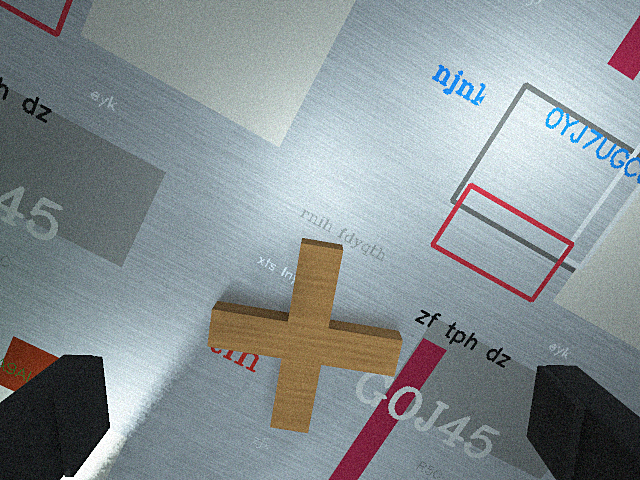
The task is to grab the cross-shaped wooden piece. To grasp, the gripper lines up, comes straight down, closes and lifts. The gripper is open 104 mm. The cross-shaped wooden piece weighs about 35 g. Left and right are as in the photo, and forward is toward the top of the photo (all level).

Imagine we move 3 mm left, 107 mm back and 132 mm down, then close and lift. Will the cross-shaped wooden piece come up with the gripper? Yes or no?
Yes

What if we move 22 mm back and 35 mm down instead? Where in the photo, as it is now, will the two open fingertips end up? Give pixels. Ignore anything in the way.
[166, 389] and [473, 396]
